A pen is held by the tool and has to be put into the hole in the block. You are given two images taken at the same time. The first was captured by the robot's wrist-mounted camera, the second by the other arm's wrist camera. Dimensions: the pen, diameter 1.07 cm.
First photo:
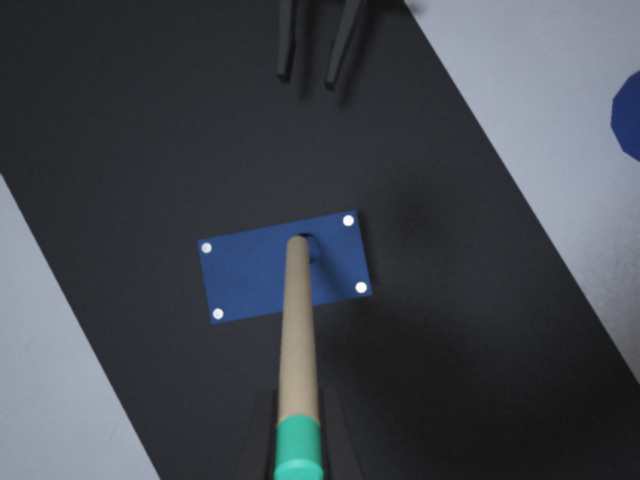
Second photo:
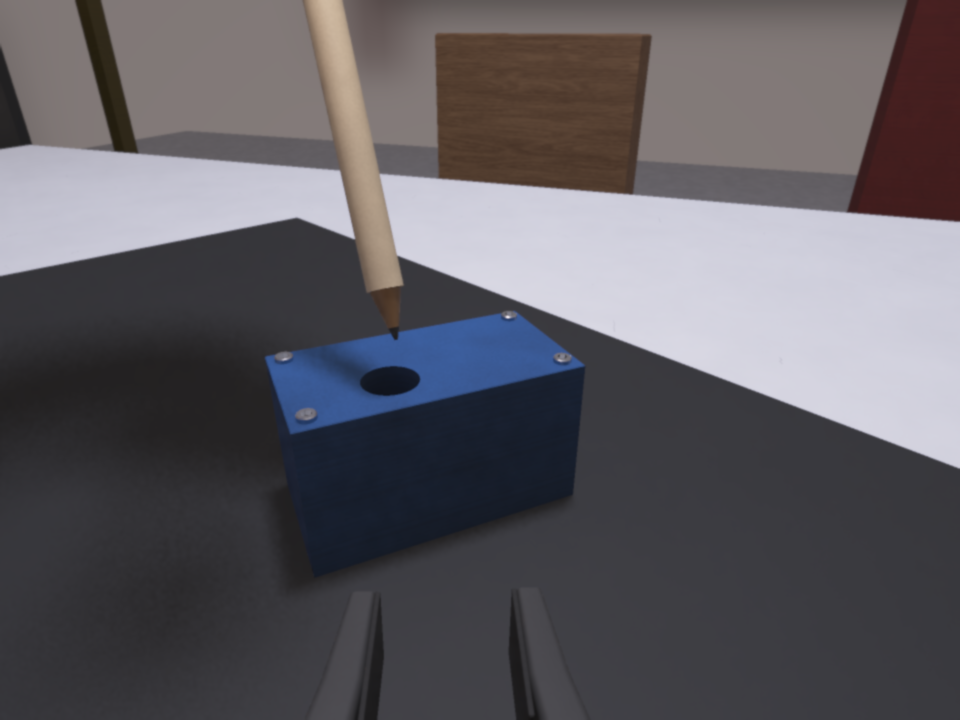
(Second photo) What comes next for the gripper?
Tilt the pen's back end 8.3 degrees right and 24.9 degrees toward the camera, pivoting on its leading end. Move the pen 7.1 mm away from the camera. Then push it straight in.
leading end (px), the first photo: [297, 234]
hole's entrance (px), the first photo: [304, 248]
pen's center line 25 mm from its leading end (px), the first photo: [297, 254]
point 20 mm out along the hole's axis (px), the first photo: [300, 248]
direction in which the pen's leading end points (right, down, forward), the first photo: [-0.05, -0.39, 0.92]
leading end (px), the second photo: [396, 339]
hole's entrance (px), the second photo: [390, 380]
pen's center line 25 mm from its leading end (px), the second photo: [377, 254]
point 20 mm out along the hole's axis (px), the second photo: [385, 321]
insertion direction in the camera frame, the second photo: [0.00, 0.88, 0.47]
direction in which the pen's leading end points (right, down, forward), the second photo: [0.20, 0.98, 0.07]
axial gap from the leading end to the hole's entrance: 17.1 mm
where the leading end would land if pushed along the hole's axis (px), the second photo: [399, 391]
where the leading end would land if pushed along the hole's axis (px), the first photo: [301, 236]
